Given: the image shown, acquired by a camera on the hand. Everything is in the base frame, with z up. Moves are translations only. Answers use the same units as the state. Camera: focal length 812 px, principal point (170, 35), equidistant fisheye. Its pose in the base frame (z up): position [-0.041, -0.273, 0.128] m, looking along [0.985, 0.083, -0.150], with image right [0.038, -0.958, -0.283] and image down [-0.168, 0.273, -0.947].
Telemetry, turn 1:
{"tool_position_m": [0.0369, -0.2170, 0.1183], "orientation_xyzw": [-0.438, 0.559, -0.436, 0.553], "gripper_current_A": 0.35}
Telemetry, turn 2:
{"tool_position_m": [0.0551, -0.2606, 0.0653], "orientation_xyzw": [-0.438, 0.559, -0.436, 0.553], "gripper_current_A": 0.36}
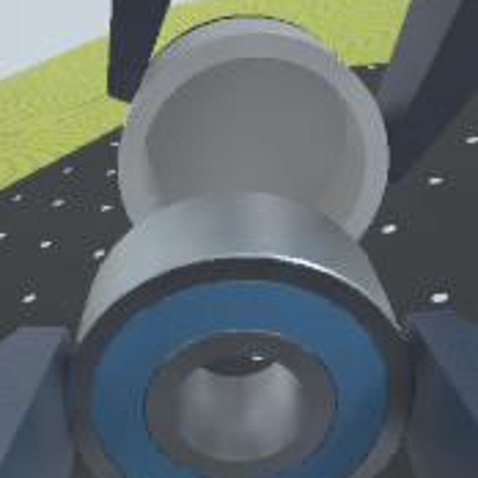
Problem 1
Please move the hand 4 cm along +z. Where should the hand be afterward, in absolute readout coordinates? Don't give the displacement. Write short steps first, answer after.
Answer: Now at [0.0551, -0.2606, 0.0653]
Move by [0.0000, 0.0000, 0.0400]
x: 0.0551 + 0.0000 = 0.0551
y: -0.2606 + 0.0000 = -0.2606
z: 0.0653 + 0.0400 = 0.1053
Answer: [0.0551, -0.2606, 0.1053]
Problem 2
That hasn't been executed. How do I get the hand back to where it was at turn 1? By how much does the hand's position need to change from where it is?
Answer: [-0.0182, 0.0436, 0.0530]
